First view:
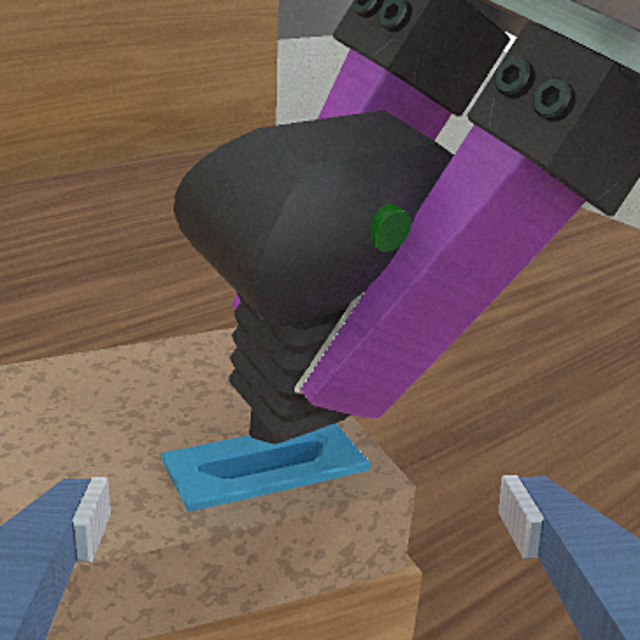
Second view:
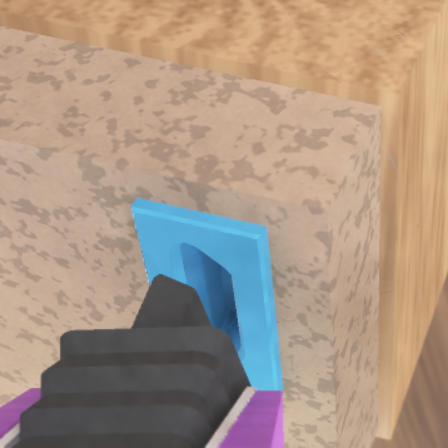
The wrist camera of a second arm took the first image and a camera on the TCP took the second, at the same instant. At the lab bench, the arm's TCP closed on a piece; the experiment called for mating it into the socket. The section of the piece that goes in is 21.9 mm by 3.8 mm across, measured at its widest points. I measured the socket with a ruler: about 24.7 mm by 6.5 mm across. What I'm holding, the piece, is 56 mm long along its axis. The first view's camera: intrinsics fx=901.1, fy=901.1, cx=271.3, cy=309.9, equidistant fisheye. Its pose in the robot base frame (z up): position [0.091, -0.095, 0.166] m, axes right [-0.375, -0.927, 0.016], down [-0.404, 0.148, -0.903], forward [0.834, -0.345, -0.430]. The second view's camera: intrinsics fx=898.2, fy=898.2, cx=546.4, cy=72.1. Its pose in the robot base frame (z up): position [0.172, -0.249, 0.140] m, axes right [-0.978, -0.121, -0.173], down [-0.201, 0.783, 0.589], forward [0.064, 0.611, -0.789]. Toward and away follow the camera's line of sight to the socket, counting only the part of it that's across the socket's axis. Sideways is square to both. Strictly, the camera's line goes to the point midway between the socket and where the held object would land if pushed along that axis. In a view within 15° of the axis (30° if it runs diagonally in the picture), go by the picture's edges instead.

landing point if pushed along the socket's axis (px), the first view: (304, 457)
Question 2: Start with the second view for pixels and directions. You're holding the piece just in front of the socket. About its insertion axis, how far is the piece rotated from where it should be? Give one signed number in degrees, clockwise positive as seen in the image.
-10°
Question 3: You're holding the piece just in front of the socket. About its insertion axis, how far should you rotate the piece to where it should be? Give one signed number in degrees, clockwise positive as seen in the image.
+10°
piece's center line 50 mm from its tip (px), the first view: (343, 171)
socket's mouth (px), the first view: (265, 457)
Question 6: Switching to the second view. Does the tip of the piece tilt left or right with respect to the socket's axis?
left
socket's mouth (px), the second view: (209, 312)
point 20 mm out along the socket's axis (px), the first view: (266, 361)
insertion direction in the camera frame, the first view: [-0.02, 0.90, 0.43]
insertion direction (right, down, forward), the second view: [0.17, -0.59, 0.79]
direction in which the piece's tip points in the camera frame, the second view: [0.00, -0.61, 0.80]
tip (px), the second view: (199, 329)
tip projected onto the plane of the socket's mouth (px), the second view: (225, 285)
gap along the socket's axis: 7 mm
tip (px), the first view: (305, 425)
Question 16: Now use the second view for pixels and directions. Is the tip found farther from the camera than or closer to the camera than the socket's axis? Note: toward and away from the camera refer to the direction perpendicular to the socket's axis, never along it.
closer
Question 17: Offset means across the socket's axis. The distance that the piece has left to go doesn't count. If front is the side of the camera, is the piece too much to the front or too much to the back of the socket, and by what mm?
Too much to the front, 7 mm.
